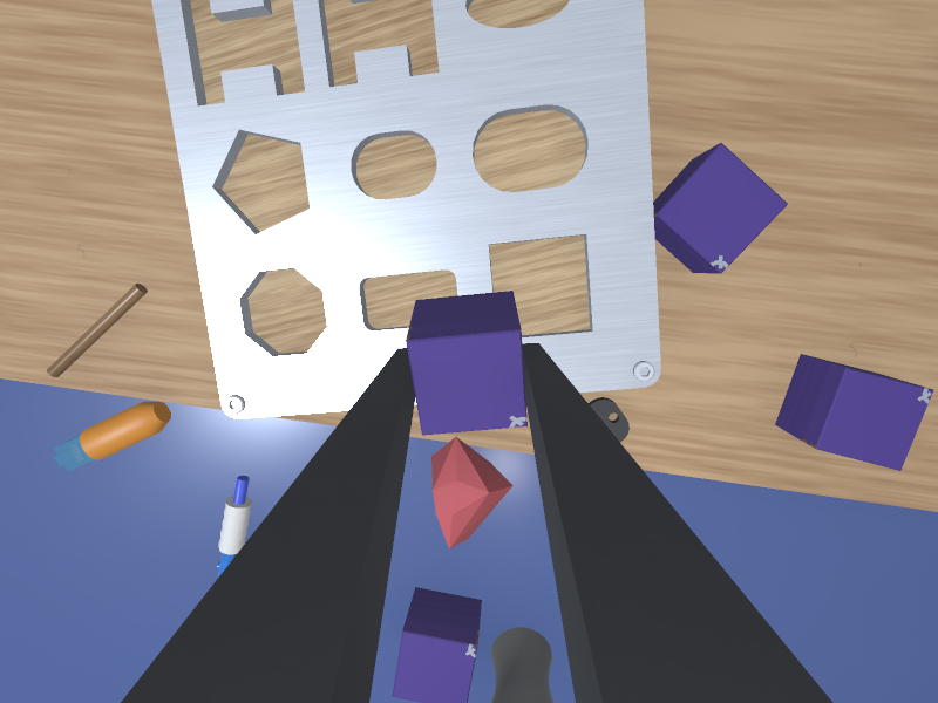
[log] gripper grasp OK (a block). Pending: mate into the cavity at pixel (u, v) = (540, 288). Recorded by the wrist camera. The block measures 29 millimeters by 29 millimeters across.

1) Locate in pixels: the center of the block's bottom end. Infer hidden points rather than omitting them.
[469, 338]
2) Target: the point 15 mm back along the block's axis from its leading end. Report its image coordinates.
[469, 361]
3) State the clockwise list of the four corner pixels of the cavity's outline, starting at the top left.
[488, 244], [586, 234], [592, 331], [497, 339]
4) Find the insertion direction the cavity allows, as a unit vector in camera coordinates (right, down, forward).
[0.08, -0.16, 0.99]
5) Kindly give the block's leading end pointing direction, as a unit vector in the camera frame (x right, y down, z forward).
[0.00, -0.44, 0.90]
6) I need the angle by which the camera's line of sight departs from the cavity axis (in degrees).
4
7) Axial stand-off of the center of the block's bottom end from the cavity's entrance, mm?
Can't tell exactly from nearly end-on: about 0 to 16 mm. A look from the side would help.
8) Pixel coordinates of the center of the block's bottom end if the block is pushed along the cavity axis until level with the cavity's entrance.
[470, 336]
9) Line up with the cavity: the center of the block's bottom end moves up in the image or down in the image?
Up
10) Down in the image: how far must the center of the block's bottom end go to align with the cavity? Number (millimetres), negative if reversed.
-15
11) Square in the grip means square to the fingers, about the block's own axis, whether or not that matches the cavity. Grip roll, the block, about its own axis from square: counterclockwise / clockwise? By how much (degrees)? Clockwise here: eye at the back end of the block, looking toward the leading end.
3 degrees counterclockwise
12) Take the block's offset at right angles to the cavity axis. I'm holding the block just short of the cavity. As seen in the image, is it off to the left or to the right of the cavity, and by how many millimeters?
To the left, 22 mm
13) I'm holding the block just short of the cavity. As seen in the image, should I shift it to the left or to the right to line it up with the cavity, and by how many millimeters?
To the right, 22 mm
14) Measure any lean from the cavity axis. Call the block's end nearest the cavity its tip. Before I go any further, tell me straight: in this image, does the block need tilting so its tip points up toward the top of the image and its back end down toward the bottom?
No
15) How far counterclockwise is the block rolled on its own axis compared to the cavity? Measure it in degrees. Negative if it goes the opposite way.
0
